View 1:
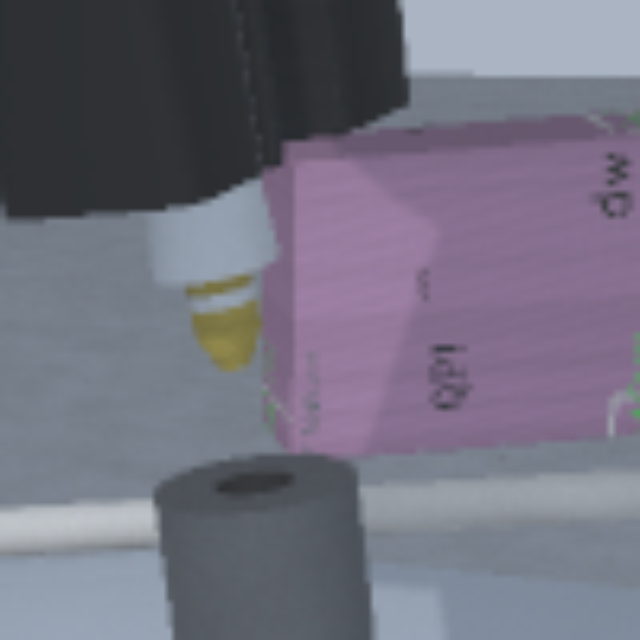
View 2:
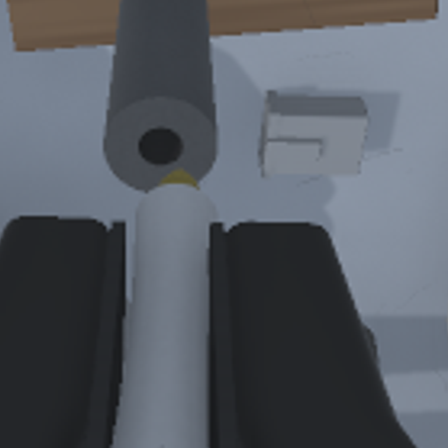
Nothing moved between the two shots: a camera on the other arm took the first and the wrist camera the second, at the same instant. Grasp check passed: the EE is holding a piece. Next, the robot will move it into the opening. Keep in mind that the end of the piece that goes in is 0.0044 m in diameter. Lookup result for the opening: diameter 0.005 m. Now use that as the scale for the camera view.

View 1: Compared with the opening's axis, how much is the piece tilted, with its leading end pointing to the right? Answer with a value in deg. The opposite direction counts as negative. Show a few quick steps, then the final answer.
Leading end at (235, 366)
10 mm back along its center line: (206, 218)
If it were straight, that would be at (216, 215)
The difference has a component of 10.2 px to the left
At about 15.86 px/mm, that's 10.2 / 15.86 = 0.6 mm
Its tail end leans asin(0.6 / 10) = 3° that way, so its leading end points to the right
Answer: 3
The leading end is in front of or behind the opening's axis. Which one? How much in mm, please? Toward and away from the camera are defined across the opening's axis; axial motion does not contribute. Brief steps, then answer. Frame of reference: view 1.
View 1: leading end at (235, 366), opening at (254, 482)
View 2: leading end at (179, 177), opening at (160, 146)
Let g be the gap along the axis, d the offset away from view 1's camera, and s the offset to the right in view 1
s ≈ -0.3 mm
In view 1 it looks 7.7 mm out along the axis: 0.96 g + 0.28 d = 7.7
In view 2 it looks 2.1 mm across the axis (right is positive): 0.86 d + 0.51 s = 2.1
Solving: g = 7.3 mm, d = 2.6 mm
Answer: 2.6 mm behind
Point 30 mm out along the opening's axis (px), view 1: (197, 21)
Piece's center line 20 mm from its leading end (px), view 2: (169, 320)
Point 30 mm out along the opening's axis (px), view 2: (156, 368)
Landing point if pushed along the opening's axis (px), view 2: (179, 135)
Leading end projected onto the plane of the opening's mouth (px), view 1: (248, 472)
